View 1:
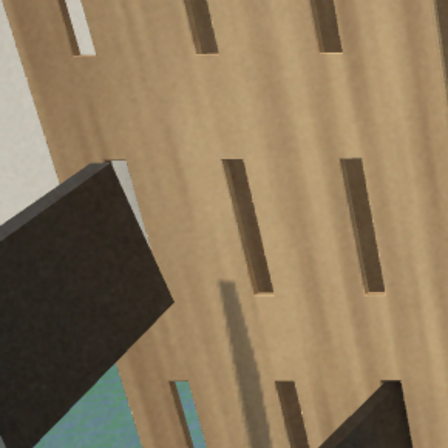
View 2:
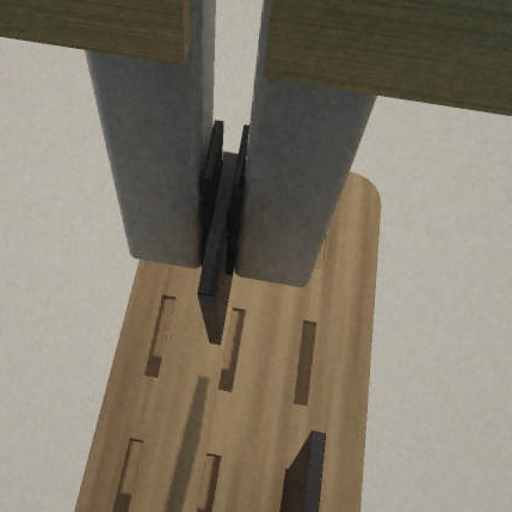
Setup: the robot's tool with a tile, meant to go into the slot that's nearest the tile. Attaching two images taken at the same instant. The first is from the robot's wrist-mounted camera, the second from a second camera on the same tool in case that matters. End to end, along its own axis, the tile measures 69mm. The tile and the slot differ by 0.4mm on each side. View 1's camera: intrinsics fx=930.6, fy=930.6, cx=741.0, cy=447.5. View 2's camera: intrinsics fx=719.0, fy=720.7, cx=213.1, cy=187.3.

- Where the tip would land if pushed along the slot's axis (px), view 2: (220, 331)
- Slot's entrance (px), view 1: (248, 229)
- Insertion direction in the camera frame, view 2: [-0.02, 0.52, 0.85]
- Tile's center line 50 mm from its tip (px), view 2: (221, 251)
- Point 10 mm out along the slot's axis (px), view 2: (234, 335)
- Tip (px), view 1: (135, 235)
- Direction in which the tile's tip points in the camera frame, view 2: [0.02, 0.30, 0.95]
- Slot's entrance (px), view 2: (232, 348)
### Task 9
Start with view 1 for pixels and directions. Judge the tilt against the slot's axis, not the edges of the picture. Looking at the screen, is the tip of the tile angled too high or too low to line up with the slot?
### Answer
Too high
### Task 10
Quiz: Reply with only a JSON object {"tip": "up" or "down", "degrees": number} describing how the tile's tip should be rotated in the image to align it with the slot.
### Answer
{"tip": "down", "degrees": 13}
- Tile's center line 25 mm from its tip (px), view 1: (24, 330)
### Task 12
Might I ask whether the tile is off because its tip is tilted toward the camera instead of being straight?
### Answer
Yes
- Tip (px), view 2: (223, 298)
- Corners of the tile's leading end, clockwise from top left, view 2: (225, 253), (236, 255), (220, 345), (209, 343)
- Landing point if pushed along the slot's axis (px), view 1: (219, 205)
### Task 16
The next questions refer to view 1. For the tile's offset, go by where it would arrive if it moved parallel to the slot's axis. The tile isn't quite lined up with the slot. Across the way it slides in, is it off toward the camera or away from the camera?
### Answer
away
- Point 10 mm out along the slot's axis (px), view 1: (215, 243)
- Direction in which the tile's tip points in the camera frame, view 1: [0.02, -0.63, 0.78]
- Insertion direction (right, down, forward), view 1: [0.02, -0.43, 0.90]
